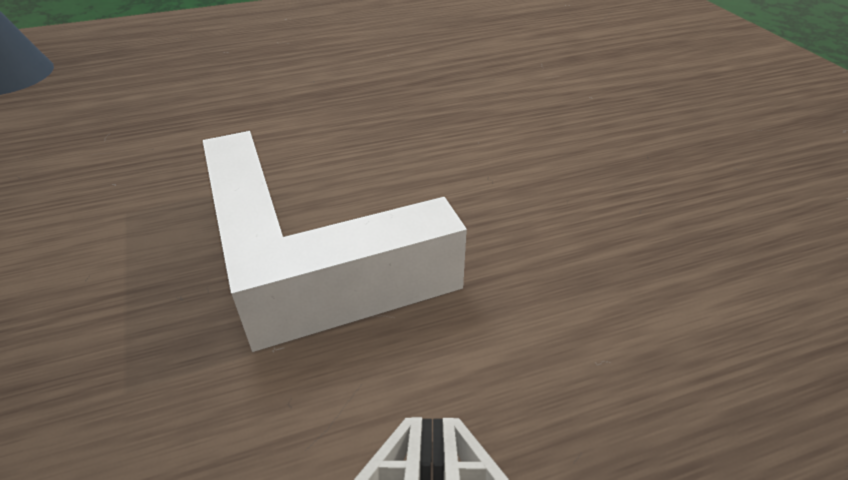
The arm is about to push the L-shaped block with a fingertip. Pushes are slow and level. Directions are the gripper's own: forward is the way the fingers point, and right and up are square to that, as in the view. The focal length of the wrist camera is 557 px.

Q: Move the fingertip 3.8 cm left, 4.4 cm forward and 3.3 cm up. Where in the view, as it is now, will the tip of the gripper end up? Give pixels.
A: (314, 264)

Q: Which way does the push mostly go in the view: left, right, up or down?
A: up

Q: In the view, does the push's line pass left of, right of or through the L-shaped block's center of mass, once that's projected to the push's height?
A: Through it

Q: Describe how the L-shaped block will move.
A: It slides along with almost no turn.

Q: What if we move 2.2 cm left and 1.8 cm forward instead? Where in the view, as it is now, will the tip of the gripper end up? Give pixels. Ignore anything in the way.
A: (353, 397)

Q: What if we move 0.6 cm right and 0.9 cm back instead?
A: (459, 445)

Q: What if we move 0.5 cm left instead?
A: (412, 426)

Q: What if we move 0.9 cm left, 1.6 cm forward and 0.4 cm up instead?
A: (400, 387)
